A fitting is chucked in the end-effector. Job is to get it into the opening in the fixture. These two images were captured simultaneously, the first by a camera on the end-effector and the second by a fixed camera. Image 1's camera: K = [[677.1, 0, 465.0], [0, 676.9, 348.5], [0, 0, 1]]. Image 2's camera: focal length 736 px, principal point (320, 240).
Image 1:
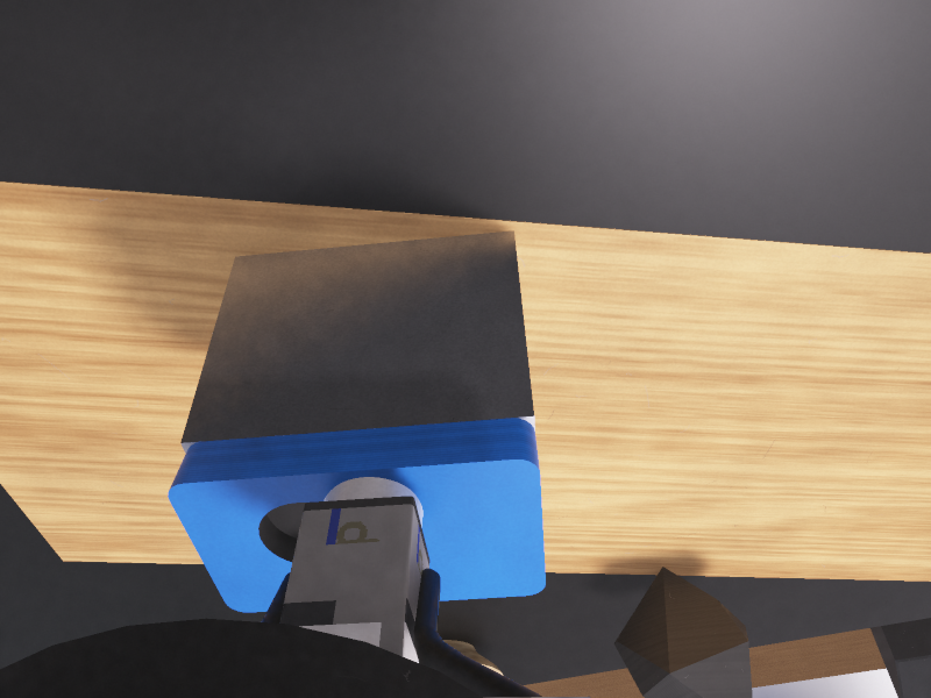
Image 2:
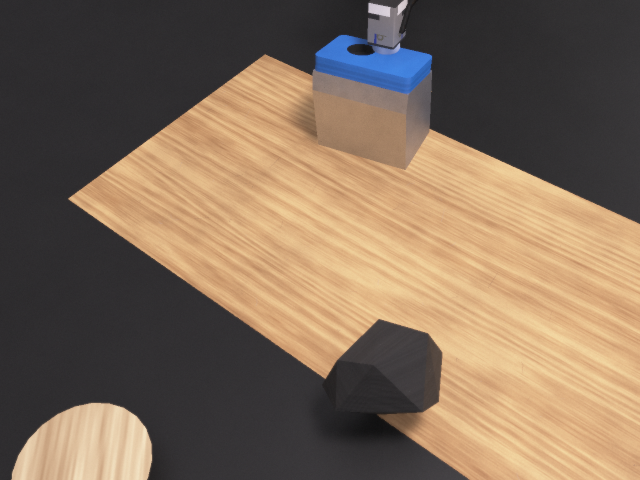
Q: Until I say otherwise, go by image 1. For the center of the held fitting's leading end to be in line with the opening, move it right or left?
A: Left
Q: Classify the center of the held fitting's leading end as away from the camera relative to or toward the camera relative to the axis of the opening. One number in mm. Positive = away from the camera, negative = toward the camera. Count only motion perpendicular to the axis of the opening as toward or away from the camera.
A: -13.1
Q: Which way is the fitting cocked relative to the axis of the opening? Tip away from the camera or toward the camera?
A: Toward
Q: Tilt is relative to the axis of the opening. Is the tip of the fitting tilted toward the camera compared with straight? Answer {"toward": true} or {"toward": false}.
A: {"toward": true}
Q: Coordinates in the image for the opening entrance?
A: (308, 535)
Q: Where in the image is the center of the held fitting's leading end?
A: (373, 506)
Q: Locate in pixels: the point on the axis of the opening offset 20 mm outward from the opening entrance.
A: (288, 626)
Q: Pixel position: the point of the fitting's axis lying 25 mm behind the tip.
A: (358, 631)
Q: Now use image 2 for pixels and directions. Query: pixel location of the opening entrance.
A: (361, 49)
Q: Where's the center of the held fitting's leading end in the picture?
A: (386, 48)
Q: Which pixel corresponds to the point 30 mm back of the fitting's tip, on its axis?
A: (387, 7)
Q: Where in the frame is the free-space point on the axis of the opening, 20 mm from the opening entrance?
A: (363, 22)
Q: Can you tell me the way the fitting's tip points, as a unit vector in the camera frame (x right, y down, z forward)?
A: [0.02, 0.75, 0.66]
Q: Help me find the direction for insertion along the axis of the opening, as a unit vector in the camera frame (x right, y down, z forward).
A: [-0.03, 0.79, 0.61]
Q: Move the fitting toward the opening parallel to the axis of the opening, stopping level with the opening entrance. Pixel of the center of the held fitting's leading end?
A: (385, 49)
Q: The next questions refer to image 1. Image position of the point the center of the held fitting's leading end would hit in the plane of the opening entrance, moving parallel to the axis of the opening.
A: (374, 502)
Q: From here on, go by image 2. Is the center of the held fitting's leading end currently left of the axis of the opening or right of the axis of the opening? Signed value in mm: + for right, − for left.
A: 17.3
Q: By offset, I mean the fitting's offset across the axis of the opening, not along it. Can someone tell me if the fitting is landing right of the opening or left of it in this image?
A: It's landing right of it.
